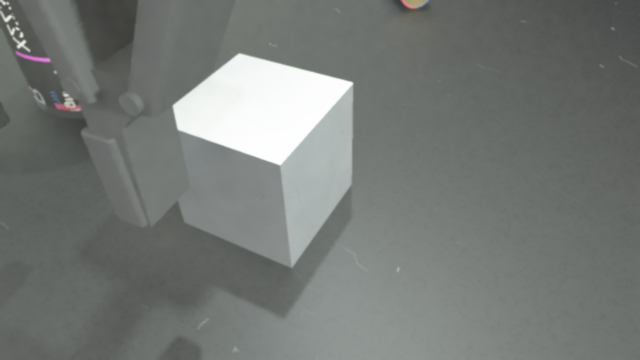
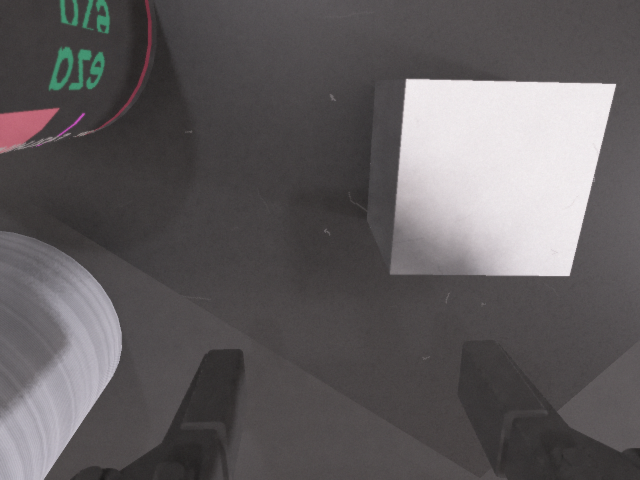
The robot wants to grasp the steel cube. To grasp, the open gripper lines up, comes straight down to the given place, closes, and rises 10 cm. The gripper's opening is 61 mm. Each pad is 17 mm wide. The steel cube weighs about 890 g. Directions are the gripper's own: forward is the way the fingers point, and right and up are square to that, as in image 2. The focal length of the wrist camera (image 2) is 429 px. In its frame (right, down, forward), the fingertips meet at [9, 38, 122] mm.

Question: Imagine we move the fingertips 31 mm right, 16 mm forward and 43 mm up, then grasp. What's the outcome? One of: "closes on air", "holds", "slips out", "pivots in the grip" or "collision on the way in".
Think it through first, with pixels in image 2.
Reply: Open fingertips: [348, 214] and [560, 207]
Their height above the table: 35 mm
Way in: clear.
The fingers overlap it by 14 mm from their tips.
Width at the pads: 48 mm
Once gripped, the pads press on it head-on.
Weight: about 890 g
Center of mass: [462, 167], 10 mm horizontally from the middle of where it's gripped
The pads can hold that.
Answer: holds

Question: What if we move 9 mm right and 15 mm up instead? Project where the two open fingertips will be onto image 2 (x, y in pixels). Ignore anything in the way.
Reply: [275, 330] and [498, 323]

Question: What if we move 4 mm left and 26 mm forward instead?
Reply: [243, 328] and [421, 322]

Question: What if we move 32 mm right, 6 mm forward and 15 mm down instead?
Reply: [357, 400] and [551, 393]
